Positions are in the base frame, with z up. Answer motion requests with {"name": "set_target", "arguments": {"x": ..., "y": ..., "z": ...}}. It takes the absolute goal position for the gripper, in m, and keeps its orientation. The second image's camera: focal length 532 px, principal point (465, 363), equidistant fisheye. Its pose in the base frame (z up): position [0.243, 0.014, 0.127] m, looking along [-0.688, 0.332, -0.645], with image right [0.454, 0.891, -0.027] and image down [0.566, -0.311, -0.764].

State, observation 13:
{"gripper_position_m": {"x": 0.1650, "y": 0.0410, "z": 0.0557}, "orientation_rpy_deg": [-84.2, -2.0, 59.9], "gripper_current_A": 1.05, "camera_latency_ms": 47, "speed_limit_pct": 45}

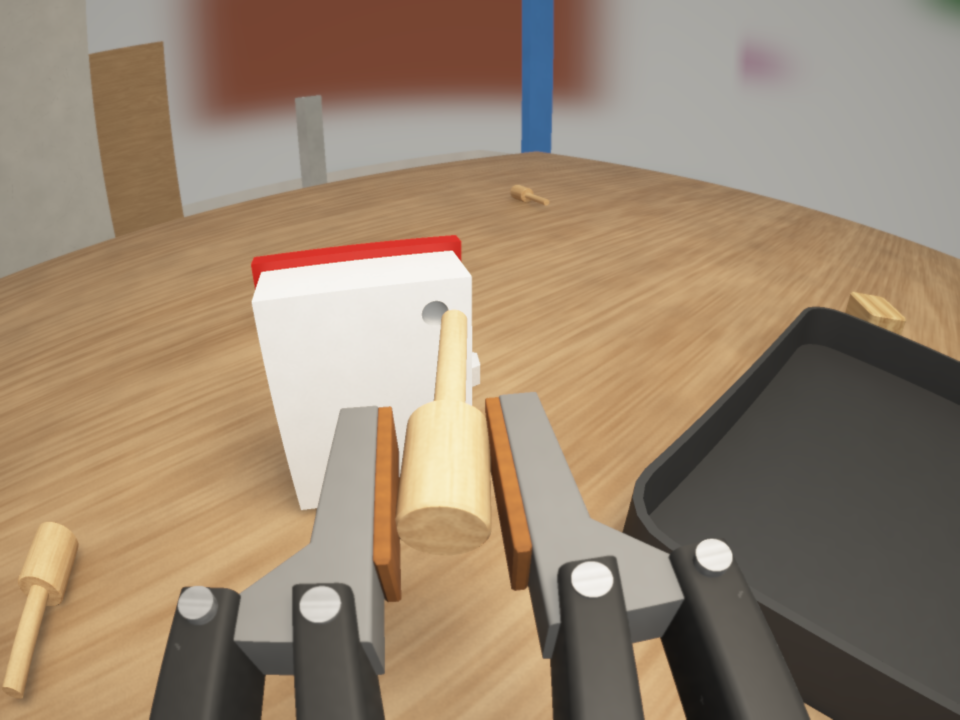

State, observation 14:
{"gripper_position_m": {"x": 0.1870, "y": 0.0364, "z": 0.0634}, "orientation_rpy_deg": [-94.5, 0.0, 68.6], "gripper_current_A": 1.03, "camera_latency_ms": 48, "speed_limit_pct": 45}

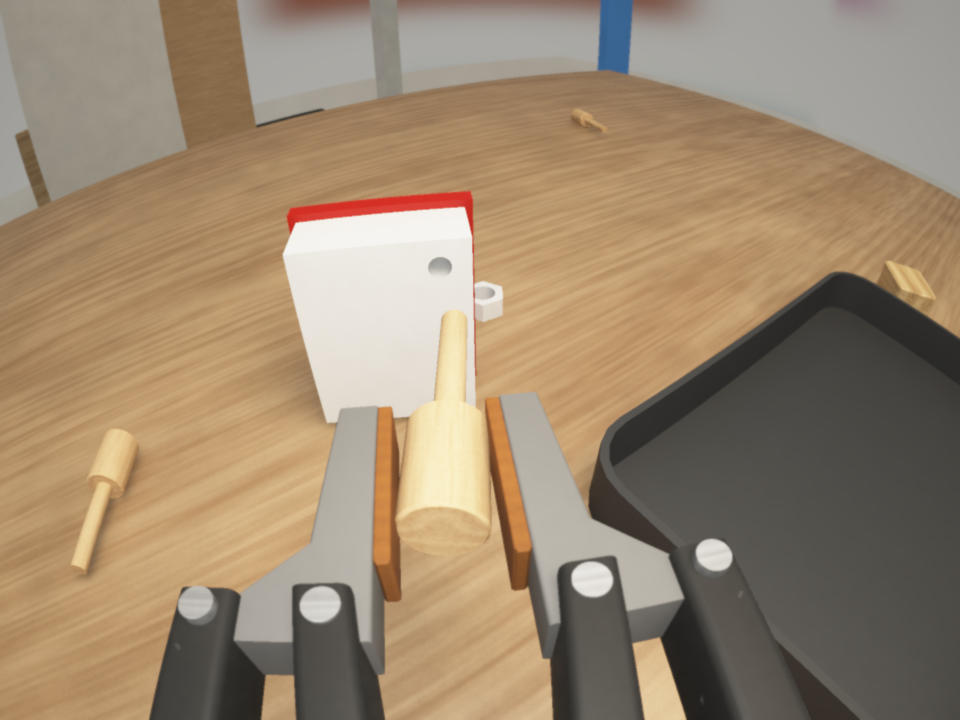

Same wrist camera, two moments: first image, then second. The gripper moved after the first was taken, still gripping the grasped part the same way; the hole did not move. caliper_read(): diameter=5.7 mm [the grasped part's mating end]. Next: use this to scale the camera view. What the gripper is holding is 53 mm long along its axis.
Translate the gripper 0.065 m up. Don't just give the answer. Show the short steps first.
Now at {"x": 0.1870, "y": 0.0364, "z": 0.0634}
Move by {"x": 0.0000, "y": 0.0000, "z": 0.0650}
x: 0.1870 + 0.0000 = 0.1870
y: 0.0364 + 0.0000 = 0.0364
z: 0.0634 + 0.0650 = 0.1284
Answer: {"name": "set_target", "arguments": {"x": 0.1870, "y": 0.0364, "z": 0.1284}}
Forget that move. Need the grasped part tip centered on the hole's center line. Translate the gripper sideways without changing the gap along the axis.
{"name": "set_target", "arguments": {"x": 0.1865, "y": 0.0350, "z": 0.0591}}
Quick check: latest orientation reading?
[-94.5, 0.0, 68.6]
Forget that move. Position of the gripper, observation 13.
{"x": 0.1650, "y": 0.0410, "z": 0.0557}
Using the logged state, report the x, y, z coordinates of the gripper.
{"x": 0.1870, "y": 0.0364, "z": 0.0634}
